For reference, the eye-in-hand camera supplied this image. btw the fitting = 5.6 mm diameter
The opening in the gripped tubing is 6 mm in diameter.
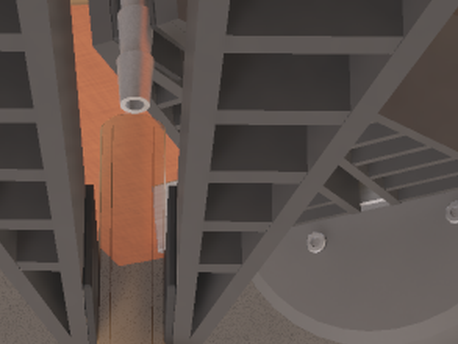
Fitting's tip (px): (134, 105)
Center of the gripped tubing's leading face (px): (132, 129)
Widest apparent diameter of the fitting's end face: 30 px
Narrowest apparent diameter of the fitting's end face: 16 px
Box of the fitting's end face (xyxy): [120, 96, 149, 113]
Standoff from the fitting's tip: 6.3 mm
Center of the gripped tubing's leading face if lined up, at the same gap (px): (134, 144)
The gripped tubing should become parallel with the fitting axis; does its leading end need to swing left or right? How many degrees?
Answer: 0°
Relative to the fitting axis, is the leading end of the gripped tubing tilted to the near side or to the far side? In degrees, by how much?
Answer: 0°
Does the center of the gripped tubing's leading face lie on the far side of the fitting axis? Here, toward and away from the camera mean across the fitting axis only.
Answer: No
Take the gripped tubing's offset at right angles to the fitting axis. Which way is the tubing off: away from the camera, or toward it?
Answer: toward
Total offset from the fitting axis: 4.0 mm
